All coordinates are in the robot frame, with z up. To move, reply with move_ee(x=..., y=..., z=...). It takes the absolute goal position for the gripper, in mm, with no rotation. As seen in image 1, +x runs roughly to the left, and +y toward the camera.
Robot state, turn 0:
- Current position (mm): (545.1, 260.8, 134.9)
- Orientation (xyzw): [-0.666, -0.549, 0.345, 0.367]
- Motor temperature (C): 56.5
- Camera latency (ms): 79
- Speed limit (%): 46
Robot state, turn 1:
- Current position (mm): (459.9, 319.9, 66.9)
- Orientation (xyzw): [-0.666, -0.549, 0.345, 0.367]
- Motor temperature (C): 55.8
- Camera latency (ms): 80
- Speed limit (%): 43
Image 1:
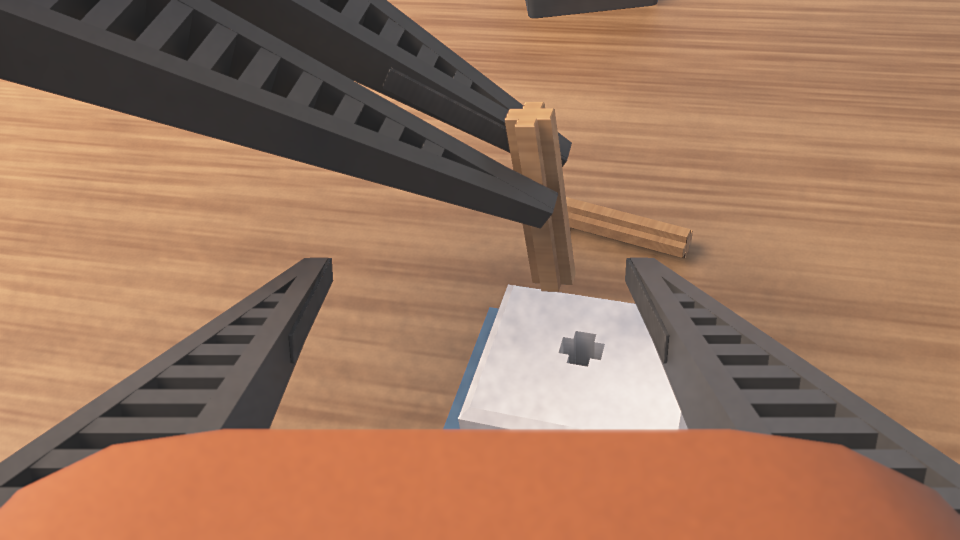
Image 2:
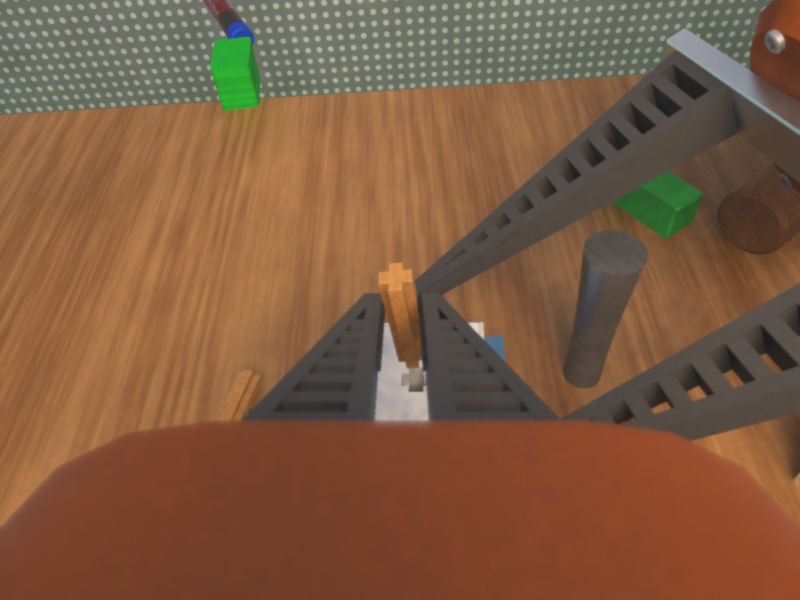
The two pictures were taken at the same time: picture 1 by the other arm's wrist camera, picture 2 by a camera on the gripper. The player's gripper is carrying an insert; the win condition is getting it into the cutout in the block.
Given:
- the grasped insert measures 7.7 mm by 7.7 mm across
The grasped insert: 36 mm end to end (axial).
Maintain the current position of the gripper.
move_ee(x=459.9, y=319.9, z=66.9)

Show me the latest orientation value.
[-0.666, -0.549, 0.345, 0.367]
